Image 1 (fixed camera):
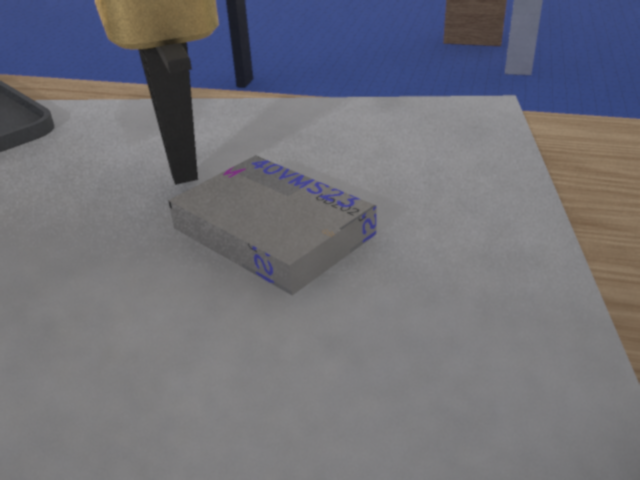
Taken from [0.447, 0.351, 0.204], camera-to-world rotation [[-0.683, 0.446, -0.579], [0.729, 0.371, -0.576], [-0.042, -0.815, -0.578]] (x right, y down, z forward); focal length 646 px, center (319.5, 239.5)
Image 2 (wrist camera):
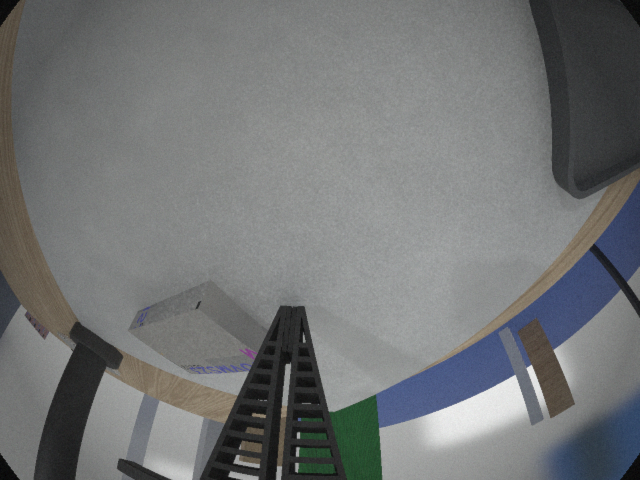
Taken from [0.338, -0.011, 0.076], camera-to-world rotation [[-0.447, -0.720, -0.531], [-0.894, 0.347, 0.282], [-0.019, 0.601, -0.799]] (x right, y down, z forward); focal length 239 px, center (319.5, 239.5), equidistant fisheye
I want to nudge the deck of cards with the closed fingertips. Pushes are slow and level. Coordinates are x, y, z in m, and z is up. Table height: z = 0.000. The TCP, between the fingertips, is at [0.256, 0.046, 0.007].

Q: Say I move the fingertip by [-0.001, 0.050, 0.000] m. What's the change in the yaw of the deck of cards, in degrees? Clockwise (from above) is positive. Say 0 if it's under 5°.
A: 0
